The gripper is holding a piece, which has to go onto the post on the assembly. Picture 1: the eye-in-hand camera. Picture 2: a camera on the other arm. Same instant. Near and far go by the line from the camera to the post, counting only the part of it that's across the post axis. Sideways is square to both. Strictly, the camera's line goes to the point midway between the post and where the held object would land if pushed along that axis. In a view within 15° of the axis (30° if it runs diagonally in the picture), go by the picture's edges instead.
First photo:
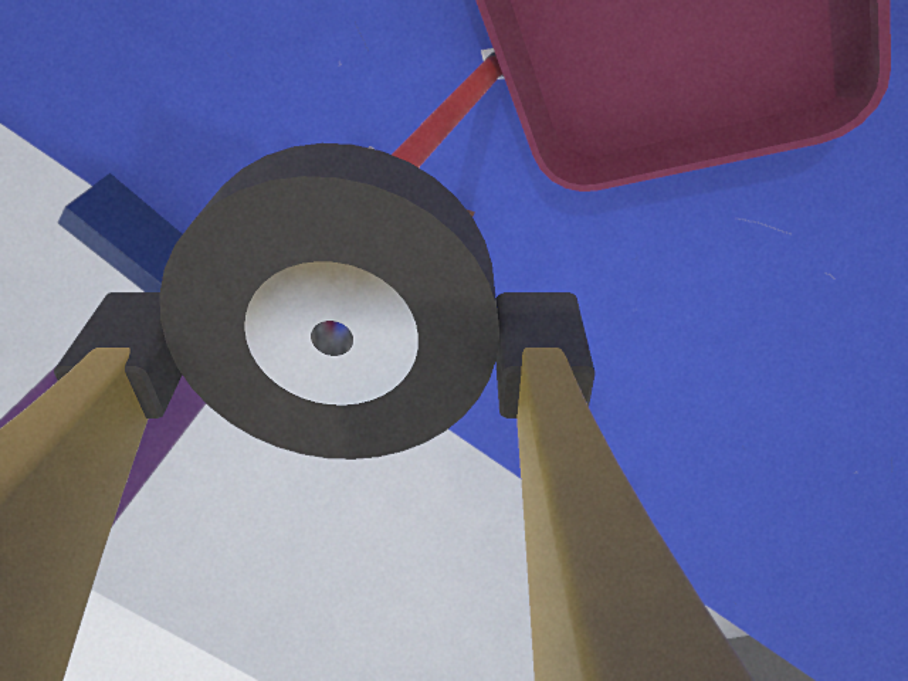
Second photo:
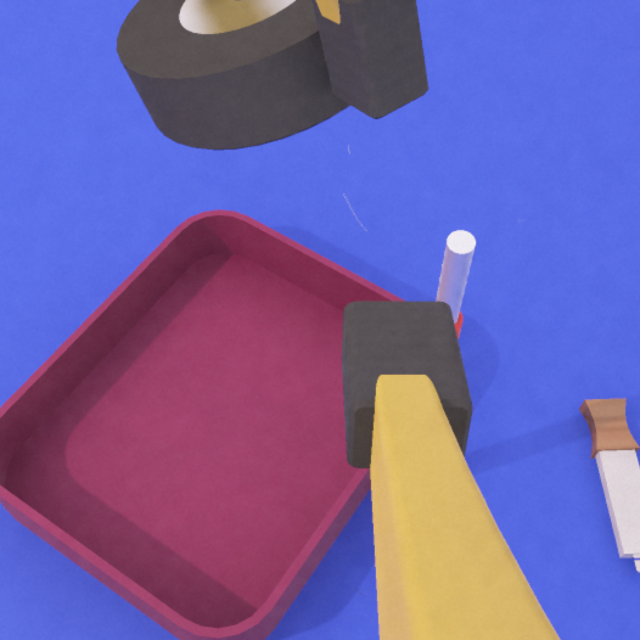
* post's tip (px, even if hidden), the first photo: [316, 256]
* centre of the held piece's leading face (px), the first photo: [345, 289]
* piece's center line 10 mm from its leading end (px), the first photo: [335, 328]
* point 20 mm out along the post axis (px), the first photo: [262, 313]
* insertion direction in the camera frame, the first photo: [0.34, -0.62, 0.71]
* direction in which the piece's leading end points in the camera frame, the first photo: [0.00, -0.56, 0.83]
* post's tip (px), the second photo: [461, 242]
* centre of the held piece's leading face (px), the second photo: [277, 65]
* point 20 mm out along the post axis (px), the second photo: [477, 167]
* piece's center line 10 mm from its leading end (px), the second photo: [253, 5]
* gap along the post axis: 32 mm
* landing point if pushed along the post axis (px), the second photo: [289, 198]
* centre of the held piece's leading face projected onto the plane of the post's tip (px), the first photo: [429, 187]
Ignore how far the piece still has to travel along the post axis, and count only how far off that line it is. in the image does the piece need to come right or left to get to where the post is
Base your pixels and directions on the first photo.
left
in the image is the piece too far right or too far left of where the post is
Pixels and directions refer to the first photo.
too far right
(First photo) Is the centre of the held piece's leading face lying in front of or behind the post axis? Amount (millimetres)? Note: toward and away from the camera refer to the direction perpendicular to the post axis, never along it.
32 mm in front
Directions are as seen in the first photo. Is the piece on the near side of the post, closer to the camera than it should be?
Yes
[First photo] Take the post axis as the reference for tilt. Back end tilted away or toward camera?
toward
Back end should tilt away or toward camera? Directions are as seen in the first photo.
away
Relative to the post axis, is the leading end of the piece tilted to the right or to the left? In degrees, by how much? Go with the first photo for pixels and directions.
11 deg left
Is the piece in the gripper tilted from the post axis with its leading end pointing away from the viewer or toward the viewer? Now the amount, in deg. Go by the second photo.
12 deg toward
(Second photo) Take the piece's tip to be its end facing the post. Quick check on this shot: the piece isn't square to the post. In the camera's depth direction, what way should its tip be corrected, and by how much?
Away from the camera, 12°
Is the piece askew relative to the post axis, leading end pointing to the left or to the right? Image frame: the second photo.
right
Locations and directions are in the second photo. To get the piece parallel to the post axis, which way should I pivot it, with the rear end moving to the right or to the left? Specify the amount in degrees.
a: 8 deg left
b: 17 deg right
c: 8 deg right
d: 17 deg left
b
